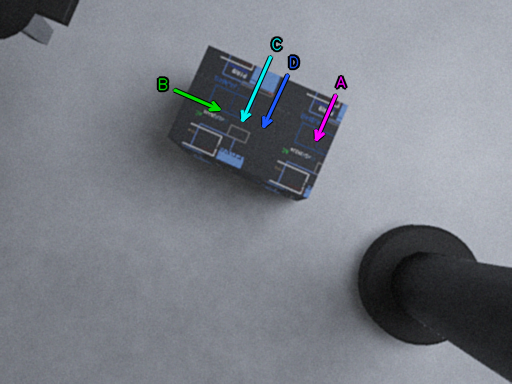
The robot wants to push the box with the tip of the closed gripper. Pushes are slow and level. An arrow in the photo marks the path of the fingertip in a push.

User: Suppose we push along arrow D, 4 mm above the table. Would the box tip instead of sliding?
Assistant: No.
